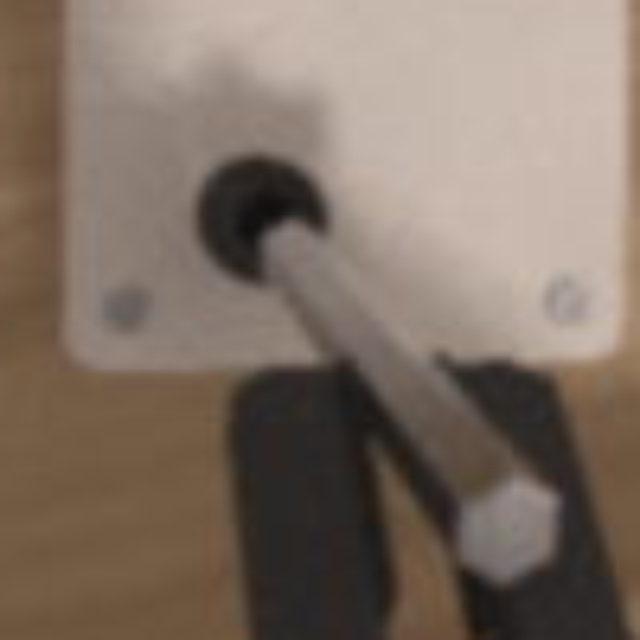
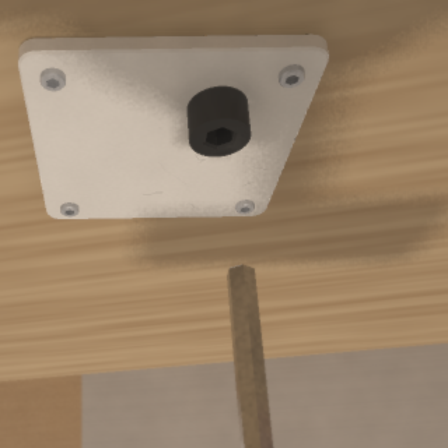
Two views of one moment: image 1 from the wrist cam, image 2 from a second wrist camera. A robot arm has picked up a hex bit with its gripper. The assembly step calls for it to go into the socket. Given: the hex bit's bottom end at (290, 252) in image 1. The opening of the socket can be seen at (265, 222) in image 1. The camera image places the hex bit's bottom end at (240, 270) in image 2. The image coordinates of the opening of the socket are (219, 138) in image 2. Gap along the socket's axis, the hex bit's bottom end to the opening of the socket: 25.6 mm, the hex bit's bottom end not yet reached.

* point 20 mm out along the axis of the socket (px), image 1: (300, 244)
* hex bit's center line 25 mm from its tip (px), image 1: (360, 341)
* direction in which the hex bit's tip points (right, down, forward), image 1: [0.00, -0.10, 1.00]
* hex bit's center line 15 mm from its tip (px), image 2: (248, 355)
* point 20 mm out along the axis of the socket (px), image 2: (228, 240)
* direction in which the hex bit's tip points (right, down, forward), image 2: [0.00, -0.91, 0.42]
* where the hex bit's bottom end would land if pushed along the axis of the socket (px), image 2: (228, 138)
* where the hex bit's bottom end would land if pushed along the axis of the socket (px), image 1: (247, 222)

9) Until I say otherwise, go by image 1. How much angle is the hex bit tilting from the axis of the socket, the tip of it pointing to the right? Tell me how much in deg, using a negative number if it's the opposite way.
-1

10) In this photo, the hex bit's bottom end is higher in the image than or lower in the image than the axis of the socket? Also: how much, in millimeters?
0.0 mm

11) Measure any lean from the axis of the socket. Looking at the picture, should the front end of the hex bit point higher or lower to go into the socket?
lower

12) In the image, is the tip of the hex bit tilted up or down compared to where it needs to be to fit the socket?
up
